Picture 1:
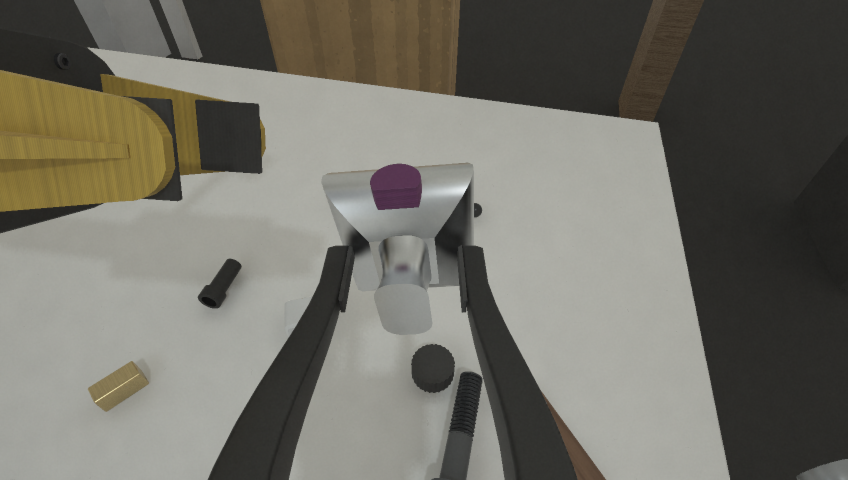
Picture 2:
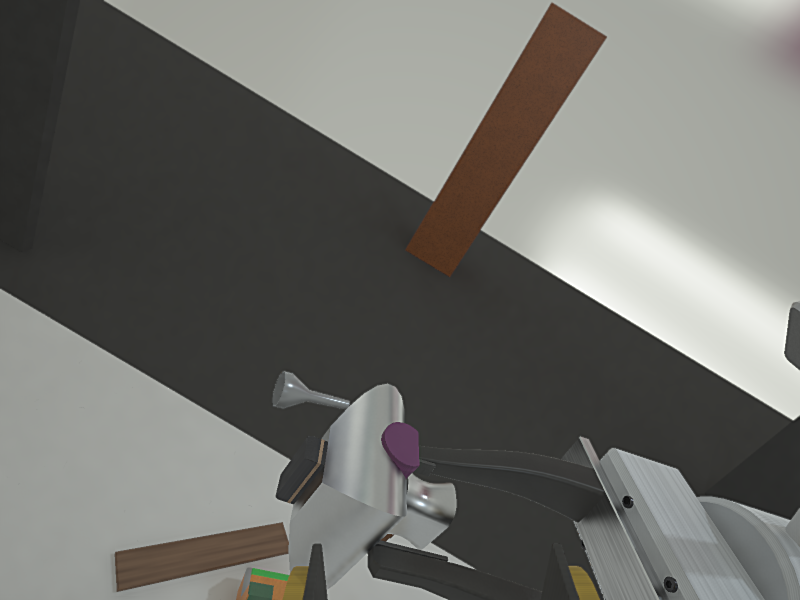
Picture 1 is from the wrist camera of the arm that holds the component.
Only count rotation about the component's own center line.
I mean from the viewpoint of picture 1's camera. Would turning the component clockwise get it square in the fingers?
yes
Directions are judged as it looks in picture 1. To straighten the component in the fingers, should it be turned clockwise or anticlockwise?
clockwise
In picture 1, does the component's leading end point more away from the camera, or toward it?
away
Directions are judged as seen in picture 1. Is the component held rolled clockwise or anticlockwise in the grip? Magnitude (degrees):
anticlockwise, 5 deg
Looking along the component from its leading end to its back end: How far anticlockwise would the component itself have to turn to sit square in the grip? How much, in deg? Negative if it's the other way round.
5
